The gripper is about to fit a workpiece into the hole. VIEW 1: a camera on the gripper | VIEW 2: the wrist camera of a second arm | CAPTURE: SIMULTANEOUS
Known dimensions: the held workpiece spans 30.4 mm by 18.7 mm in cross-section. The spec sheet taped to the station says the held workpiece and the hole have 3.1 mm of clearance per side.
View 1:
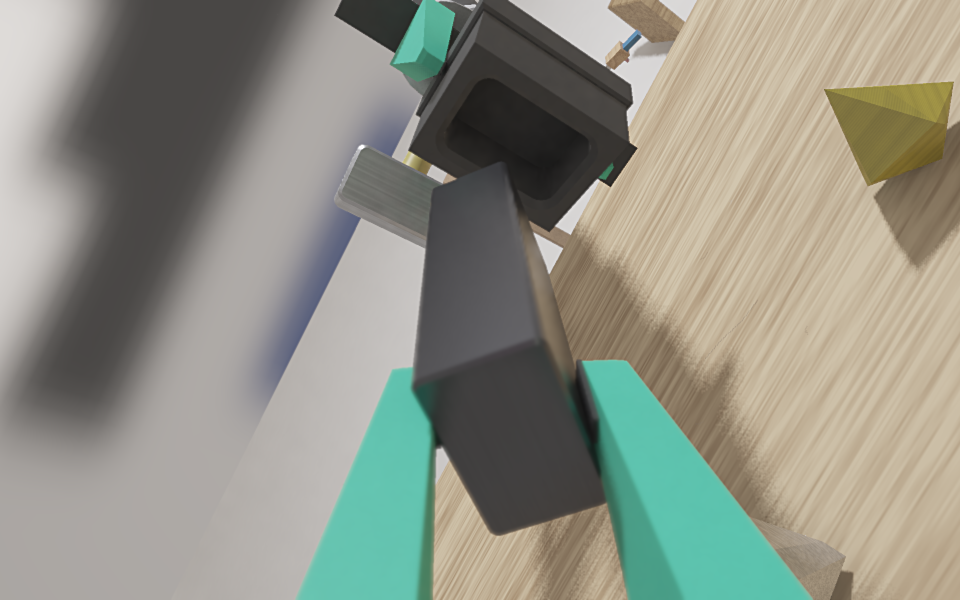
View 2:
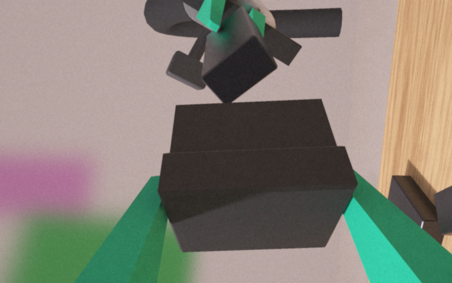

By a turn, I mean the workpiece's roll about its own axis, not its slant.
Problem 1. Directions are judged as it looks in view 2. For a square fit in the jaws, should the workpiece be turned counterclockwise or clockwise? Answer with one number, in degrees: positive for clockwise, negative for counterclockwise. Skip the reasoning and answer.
-21
